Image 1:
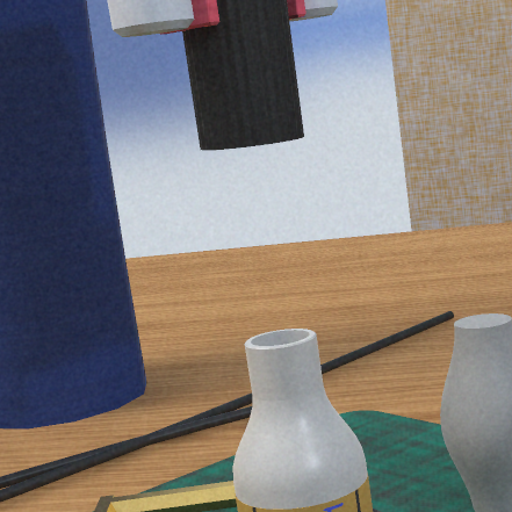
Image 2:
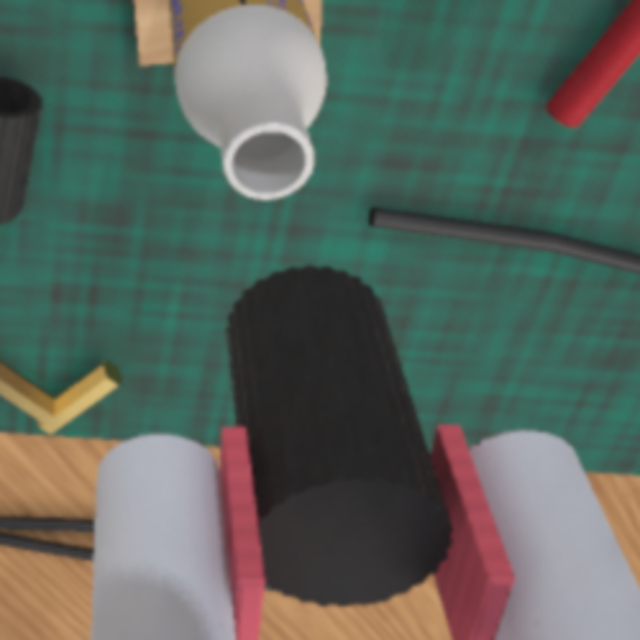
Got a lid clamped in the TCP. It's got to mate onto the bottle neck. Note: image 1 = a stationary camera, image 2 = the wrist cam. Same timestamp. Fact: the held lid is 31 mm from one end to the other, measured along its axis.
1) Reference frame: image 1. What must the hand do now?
It's lined up and straight, so guide it straight on.
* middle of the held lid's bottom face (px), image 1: (252, 143)
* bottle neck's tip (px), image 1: (280, 337)
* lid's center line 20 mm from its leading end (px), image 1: (237, 34)
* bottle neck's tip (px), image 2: (268, 163)
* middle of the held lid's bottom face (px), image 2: (305, 327)
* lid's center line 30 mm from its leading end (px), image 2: (348, 533)
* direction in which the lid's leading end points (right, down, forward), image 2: [0.00, -0.53, 0.85]
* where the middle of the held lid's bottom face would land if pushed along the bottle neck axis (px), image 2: (268, 161)
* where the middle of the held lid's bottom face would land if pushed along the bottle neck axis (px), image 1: (281, 337)
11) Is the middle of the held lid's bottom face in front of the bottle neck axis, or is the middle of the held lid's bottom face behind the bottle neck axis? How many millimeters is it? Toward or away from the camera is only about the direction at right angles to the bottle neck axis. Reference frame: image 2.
in front, 0.2 mm
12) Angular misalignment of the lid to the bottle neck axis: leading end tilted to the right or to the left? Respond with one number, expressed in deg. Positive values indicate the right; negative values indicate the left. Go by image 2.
0
